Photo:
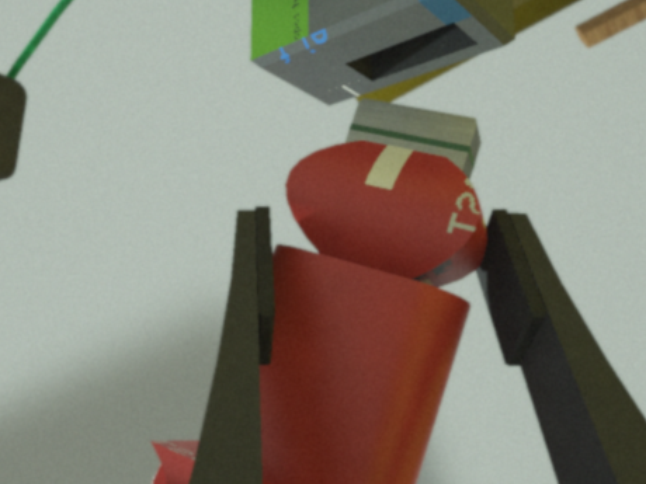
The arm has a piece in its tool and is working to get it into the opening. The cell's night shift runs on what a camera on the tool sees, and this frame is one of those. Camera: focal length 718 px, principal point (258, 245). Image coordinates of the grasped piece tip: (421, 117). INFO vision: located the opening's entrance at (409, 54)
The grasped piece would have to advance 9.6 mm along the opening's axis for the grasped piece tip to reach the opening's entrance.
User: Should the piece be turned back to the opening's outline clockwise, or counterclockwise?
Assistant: counterclockwise

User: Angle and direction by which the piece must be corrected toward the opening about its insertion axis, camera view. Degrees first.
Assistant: 21° counterclockwise

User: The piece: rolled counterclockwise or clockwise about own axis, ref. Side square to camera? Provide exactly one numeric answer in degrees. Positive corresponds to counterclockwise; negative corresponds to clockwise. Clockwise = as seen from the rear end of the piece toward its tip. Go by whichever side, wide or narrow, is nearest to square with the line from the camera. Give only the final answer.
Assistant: 16

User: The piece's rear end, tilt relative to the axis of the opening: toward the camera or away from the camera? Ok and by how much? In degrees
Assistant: Away, 2°

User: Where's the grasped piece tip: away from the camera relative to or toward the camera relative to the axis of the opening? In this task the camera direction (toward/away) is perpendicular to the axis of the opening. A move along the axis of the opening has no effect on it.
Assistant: Away

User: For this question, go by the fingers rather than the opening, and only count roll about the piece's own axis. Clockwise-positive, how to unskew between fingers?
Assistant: +25°

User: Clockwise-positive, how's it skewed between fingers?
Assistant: -25°
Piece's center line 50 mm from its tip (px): (322, 421)
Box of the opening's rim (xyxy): [344, 22, 478, 81]
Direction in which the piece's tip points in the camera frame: [0.33, -0.94, 0.12]
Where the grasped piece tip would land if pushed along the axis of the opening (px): (419, 62)
